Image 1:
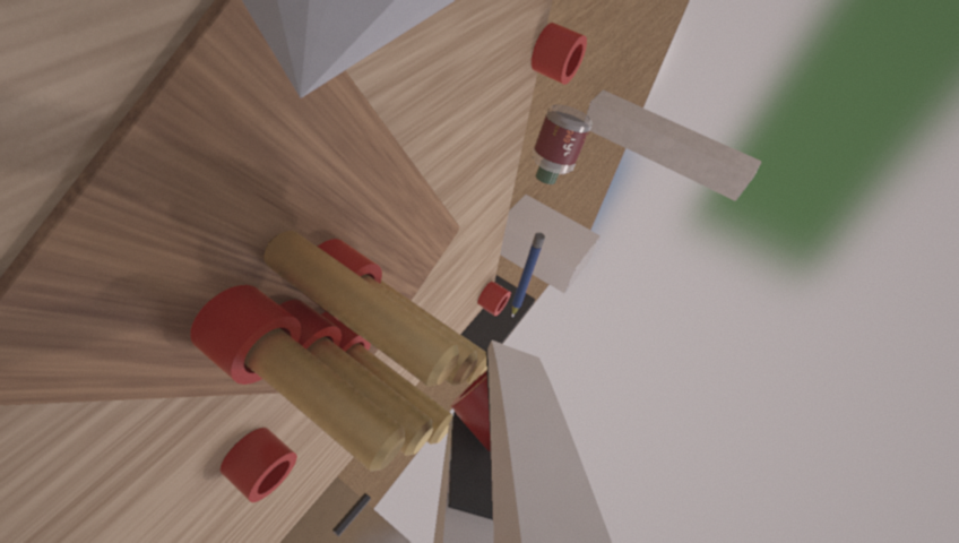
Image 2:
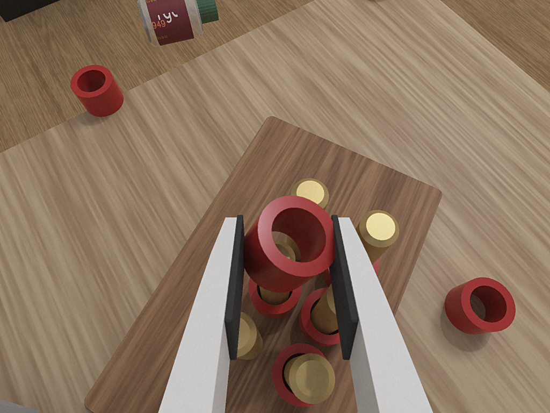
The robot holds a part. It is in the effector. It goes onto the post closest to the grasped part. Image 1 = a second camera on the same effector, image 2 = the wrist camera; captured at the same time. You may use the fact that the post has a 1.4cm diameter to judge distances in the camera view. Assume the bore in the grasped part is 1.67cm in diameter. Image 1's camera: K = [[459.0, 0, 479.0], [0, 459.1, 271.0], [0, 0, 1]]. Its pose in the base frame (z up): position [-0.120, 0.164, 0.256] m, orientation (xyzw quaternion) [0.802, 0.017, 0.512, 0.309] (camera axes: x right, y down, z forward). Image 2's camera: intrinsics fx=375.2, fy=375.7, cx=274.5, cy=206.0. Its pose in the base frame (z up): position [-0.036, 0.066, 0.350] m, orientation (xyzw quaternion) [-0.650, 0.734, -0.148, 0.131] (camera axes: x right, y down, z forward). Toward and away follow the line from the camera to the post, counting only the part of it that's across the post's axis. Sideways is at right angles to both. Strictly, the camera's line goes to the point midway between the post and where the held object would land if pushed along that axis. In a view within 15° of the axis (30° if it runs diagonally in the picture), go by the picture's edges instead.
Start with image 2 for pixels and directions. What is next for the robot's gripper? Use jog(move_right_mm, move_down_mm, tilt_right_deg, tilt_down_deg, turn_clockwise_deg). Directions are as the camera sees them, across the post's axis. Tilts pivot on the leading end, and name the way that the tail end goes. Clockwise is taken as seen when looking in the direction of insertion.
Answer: jog(-0.7, -0.2, -19, 4, 0)
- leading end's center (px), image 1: (478, 380)
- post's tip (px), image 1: (469, 371)
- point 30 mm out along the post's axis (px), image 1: (545, 425)
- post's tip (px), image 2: (274, 257)
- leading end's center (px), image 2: (277, 255)
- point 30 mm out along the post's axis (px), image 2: (274, 228)
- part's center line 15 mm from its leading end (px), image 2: (294, 238)
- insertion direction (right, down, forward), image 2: [0.00, 0.39, 0.92]
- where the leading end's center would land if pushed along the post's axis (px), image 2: (277, 258)
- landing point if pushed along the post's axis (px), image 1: (468, 373)
